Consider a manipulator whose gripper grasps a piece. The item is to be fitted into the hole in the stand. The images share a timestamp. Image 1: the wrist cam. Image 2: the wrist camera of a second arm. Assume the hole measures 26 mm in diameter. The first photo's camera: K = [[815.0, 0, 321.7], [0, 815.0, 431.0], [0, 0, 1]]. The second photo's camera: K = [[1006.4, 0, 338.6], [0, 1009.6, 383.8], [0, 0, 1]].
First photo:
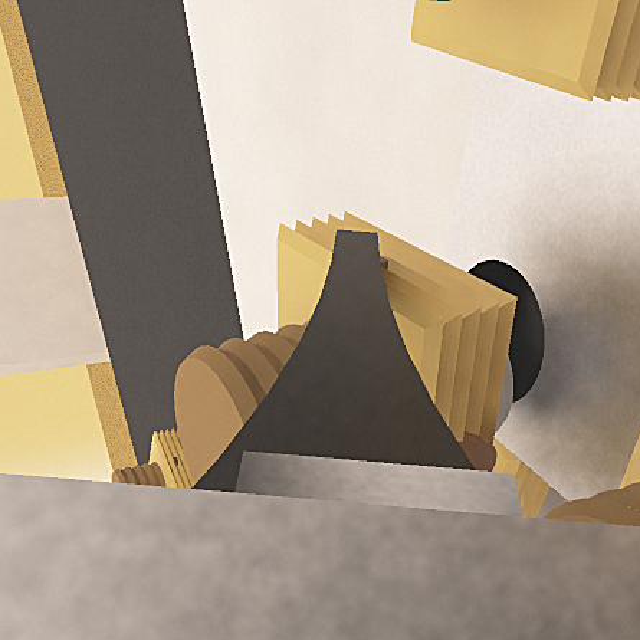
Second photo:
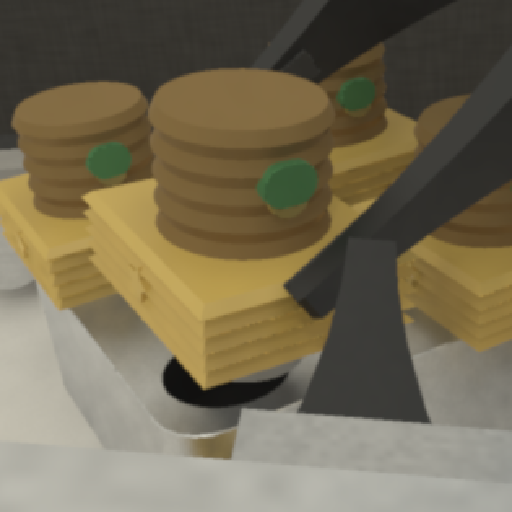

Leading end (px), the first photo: (466, 371)
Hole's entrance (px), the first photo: (493, 333)
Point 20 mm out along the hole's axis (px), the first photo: (400, 347)
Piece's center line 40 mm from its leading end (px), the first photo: (268, 434)
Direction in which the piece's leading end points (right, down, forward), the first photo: [0.84, -0.27, 0.46]
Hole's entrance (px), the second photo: (226, 369)
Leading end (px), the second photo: (246, 346)
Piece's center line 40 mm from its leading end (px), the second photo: (242, 150)
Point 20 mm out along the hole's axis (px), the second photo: (212, 281)
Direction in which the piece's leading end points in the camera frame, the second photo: [-0.04, 0.81, 0.58]
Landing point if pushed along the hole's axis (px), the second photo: (250, 376)
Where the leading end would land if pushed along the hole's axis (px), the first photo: (497, 366)
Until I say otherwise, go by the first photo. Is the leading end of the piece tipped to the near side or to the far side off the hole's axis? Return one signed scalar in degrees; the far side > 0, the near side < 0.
2
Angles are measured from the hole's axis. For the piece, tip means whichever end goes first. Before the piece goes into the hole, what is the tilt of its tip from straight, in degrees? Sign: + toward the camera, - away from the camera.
-2°
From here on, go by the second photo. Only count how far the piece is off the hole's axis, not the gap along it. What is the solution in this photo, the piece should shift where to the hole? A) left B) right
A
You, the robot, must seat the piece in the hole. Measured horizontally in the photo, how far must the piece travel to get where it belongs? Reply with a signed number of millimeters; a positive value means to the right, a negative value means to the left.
-5 mm
